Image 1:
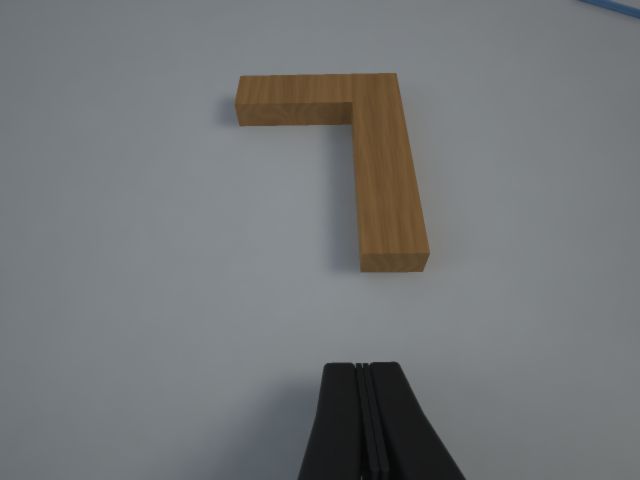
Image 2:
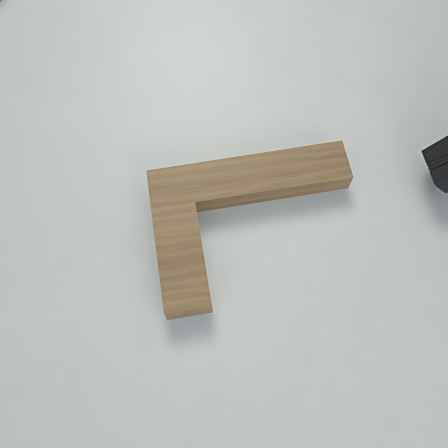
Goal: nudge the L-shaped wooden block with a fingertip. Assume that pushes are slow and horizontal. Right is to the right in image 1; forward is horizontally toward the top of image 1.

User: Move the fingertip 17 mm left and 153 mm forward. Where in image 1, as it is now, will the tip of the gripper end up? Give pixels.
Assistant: [311, 90]

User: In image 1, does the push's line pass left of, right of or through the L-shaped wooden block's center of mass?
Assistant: Left of it

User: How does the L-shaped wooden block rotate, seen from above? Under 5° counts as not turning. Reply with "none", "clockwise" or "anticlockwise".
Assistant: clockwise

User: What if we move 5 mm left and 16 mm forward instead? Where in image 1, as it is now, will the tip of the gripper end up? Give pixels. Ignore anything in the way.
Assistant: [342, 340]
